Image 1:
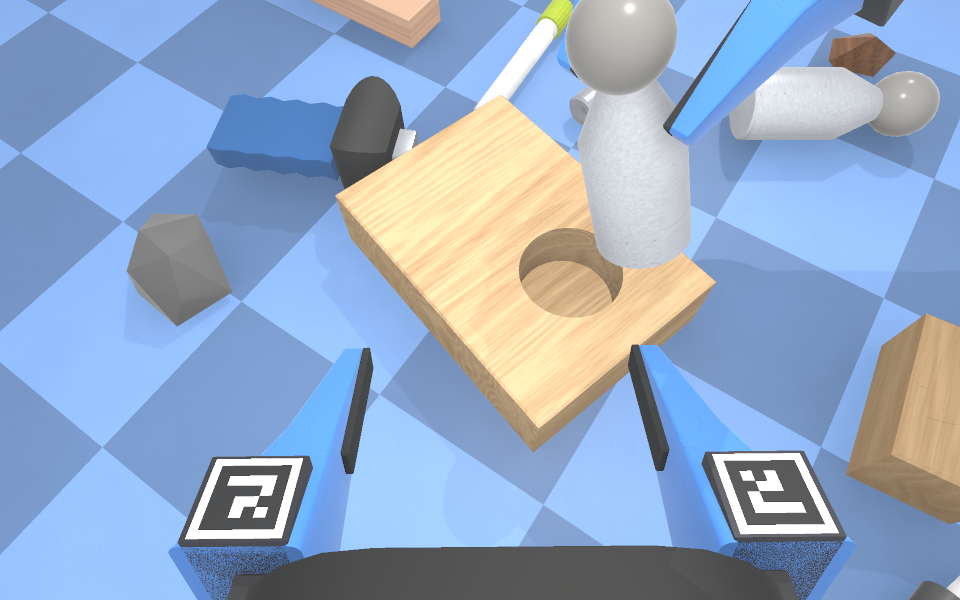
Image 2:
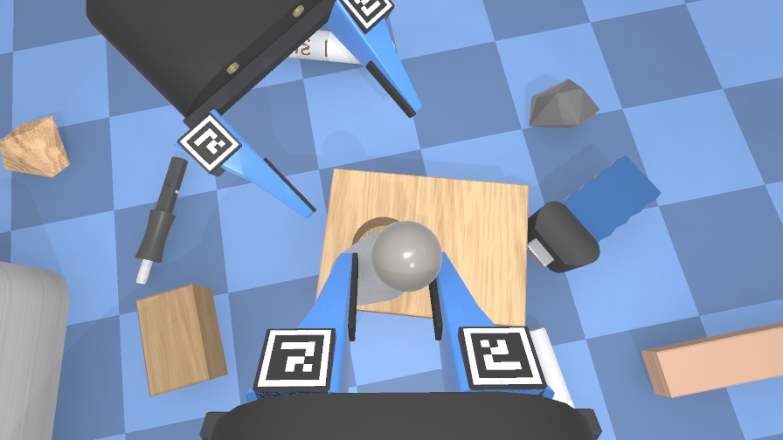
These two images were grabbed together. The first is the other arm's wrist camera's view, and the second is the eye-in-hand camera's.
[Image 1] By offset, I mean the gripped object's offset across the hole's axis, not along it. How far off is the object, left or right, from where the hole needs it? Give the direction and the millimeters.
15.8 mm right

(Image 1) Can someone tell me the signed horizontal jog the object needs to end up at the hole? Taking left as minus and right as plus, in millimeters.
-15.8 mm

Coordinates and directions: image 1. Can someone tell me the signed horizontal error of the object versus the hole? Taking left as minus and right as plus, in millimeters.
+15.8 mm

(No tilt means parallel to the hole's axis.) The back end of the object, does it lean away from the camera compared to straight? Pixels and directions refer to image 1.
Yes

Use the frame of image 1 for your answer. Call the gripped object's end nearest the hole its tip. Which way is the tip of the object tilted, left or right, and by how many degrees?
Right, 19 degrees

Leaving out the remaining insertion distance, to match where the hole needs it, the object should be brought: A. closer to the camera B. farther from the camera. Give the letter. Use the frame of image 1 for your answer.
A
